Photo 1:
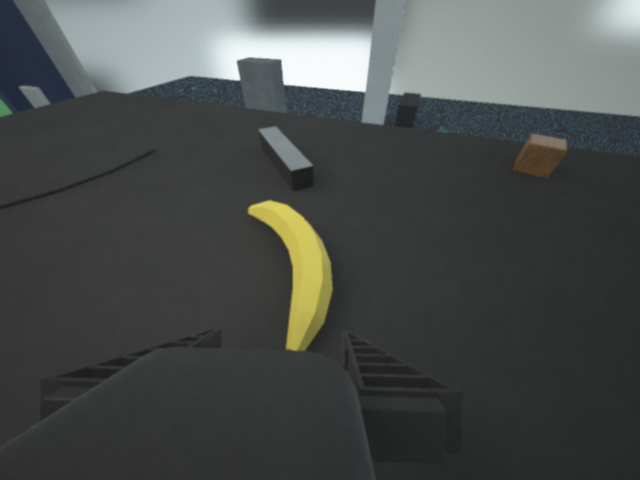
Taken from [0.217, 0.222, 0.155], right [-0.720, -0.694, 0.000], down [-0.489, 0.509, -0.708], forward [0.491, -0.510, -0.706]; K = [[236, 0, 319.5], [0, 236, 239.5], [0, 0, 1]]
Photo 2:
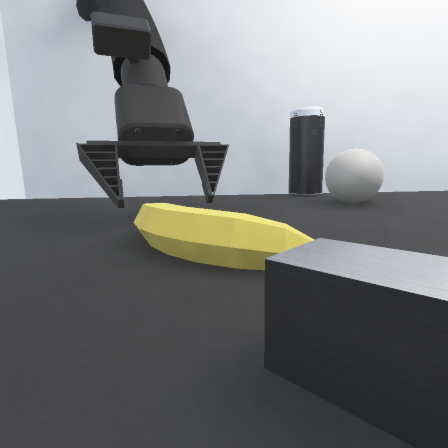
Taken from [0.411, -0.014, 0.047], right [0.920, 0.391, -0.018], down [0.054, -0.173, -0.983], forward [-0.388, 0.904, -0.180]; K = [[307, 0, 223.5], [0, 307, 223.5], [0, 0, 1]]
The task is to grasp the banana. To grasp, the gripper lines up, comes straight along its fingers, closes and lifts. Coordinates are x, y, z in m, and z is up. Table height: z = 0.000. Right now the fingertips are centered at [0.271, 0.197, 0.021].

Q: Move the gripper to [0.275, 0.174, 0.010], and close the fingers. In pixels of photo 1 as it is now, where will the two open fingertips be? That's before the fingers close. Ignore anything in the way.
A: [255, 314] and [359, 316]

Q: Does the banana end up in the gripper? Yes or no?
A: Yes

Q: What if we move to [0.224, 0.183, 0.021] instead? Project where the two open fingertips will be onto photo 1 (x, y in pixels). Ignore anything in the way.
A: [296, 381] and [433, 385]

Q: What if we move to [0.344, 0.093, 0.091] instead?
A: [270, 127] and [363, 128]

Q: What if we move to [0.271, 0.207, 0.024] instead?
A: [203, 347] and [330, 351]
